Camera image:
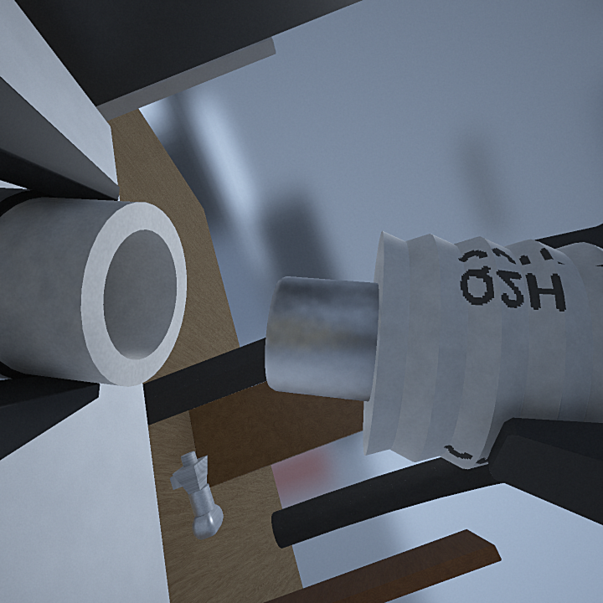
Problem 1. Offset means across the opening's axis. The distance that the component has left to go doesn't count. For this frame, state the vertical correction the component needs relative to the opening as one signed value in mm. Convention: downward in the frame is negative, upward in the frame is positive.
+5 mm

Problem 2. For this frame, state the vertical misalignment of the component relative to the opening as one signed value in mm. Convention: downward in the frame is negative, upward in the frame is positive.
-5 mm

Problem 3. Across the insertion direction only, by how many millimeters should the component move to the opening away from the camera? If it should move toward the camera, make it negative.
-4 mm

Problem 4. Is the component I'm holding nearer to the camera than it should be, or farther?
It's farther than it should be.

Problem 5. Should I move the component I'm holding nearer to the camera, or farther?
I should move it nearer.
